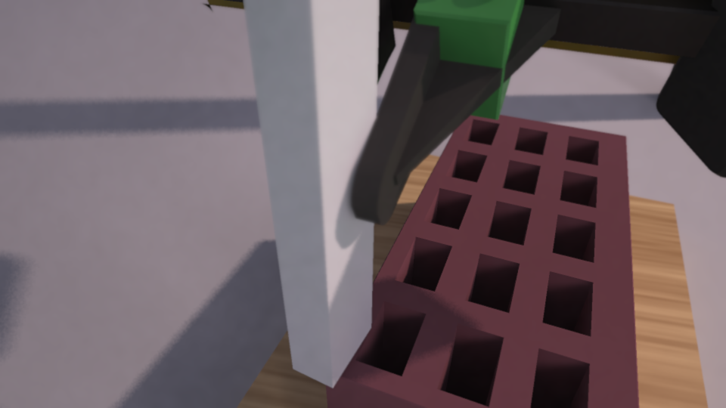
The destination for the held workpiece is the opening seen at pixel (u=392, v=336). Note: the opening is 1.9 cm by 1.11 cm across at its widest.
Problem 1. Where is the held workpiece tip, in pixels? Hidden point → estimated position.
(333, 349)
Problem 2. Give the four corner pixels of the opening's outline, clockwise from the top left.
(384, 301), (426, 313), (401, 376), (355, 360)
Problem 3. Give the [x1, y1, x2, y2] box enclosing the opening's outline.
[355, 301, 426, 376]
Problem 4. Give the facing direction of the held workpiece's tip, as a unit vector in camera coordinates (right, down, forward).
[0.00, 0.80, 0.60]
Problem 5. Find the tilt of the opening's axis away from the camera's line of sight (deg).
38 deg
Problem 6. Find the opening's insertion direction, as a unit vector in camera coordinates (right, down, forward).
[0.00, 0.80, 0.60]
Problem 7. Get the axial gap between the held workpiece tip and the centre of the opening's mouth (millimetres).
2 mm
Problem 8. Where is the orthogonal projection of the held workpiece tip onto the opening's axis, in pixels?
(392, 331)
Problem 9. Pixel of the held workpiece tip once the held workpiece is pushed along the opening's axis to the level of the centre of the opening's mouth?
(334, 354)
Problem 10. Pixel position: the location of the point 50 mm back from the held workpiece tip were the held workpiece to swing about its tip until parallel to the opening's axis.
(322, 163)
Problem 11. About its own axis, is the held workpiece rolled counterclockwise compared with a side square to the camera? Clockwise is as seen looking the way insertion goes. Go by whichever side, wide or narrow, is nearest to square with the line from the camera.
No
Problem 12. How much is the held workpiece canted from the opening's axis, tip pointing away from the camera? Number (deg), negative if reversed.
0
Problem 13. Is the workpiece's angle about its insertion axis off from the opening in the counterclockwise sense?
No.
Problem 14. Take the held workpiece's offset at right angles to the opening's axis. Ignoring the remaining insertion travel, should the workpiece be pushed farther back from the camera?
Yes.
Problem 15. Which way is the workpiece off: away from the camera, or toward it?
toward
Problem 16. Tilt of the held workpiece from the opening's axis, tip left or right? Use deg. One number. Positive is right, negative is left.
0
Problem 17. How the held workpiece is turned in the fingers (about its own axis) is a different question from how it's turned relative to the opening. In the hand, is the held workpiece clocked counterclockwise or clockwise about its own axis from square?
Clockwise
